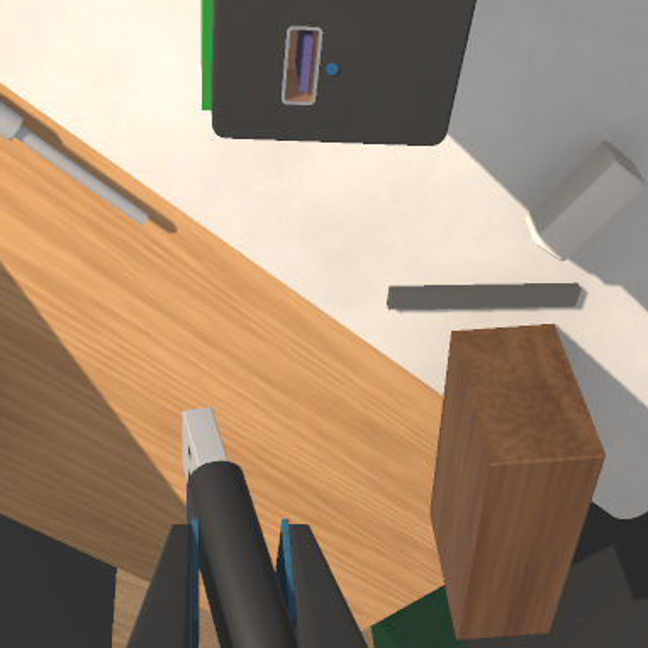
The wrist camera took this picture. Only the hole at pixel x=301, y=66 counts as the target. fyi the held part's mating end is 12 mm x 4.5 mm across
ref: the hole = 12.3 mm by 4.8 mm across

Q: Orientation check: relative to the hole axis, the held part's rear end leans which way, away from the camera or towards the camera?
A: Away

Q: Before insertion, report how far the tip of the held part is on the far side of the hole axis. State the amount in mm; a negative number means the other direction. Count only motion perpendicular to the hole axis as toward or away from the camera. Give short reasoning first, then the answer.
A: Tip at (196, 435), hole at (301, 66)
Gap along the axis ≈ 54.7 mm
Pushed straight in, it lands at (196, 228)
Its miss has a component of 154.2 px away from the camera
Scale that way ≈ 5.06 px/mm
Offset = 154.2 / 5.06 = 30.5 mm
Final answer: +30.5

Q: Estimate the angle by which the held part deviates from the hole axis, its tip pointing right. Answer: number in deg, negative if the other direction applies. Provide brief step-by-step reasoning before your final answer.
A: Tip at (196, 435)
30 mm back along its center line: (243, 596)
If it were straight, that would be at (196, 600)
The difference has a component of 46.2 px right
At about 7.55 px/mm, that's 46.2 / 7.55 = 6.1 mm
Its rear end leans asin(6.1 / 30) = 12° that way, so its tip points left
Final answer: -12

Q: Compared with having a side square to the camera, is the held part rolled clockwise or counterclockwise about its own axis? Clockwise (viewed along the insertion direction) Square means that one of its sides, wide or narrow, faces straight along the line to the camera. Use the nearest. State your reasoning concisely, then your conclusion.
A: Across its tip, its midline runs from (181, 437) to (210, 433)
Square to the camera, that would run from (182, 439) to (210, 431)
So it's rolled about 12° clockwise
Final answer: Clockwise
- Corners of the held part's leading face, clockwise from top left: (182, 409), (211, 405), (209, 459), (181, 463)
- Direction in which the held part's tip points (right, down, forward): [-0.26, -0.73, 0.63]
